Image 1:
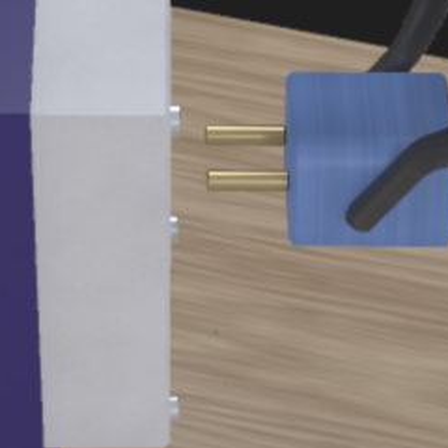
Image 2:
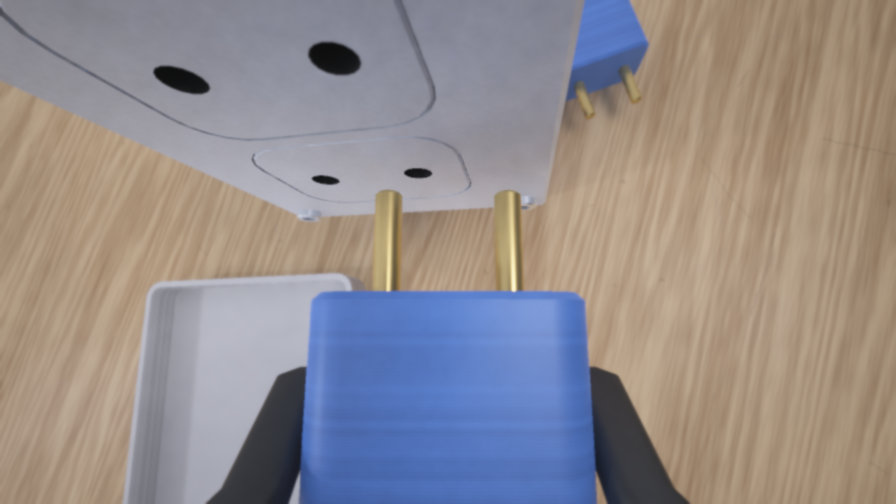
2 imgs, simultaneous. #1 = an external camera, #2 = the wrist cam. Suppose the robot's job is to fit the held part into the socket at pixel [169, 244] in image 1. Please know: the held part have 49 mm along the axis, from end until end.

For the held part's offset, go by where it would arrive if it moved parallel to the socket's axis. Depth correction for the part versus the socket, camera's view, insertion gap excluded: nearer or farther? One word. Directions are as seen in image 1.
nearer
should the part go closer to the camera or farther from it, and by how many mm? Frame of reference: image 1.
closer to the camera, 7.5 mm
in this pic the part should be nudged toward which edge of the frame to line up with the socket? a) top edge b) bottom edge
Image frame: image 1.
b
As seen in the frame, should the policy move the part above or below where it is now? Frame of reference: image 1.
Below
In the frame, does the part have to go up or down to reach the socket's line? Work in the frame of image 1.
It has to go down in the frame.
